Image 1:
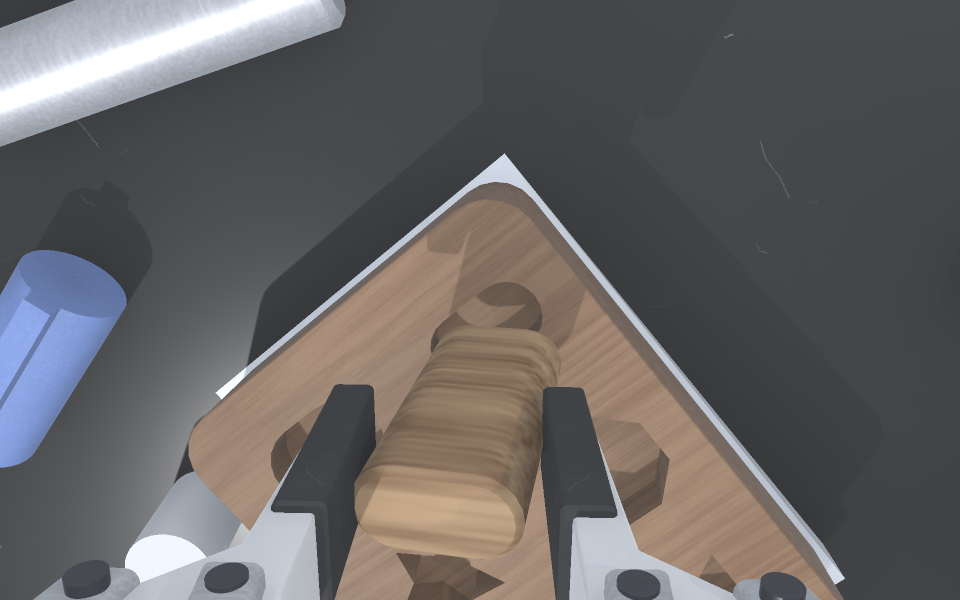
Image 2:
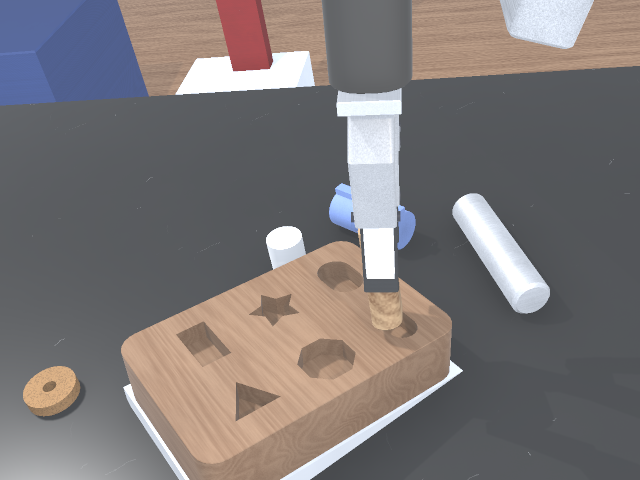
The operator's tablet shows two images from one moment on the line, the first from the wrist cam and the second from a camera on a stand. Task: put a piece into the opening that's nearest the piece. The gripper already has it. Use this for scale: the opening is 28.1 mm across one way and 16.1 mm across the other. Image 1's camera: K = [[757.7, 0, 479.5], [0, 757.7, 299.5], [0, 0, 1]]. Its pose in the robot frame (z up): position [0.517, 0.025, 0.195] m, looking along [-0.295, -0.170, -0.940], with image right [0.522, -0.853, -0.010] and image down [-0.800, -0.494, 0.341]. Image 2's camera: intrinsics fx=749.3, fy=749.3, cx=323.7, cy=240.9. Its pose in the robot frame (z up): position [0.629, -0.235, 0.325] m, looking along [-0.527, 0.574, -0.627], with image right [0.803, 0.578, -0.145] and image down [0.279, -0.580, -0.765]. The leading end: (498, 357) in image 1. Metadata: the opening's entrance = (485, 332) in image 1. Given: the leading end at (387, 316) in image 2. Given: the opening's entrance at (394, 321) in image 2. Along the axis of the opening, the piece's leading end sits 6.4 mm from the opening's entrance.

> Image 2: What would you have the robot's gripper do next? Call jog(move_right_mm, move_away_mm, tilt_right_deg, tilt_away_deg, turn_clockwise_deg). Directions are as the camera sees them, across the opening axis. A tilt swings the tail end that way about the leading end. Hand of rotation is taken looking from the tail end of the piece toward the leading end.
jog(3.7, 3.3, 6, -7, -40)
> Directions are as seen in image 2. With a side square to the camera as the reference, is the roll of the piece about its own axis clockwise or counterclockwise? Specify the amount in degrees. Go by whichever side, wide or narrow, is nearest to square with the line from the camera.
6° clockwise
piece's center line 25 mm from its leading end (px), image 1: (475, 415)
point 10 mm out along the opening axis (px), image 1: (482, 346)
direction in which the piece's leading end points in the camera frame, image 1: [0.20, -0.36, 0.91]
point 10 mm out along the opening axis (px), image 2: (394, 306)
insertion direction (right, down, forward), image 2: [0.06, 0.81, 0.58]
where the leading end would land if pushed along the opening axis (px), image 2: (387, 325)
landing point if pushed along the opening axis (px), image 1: (500, 348)
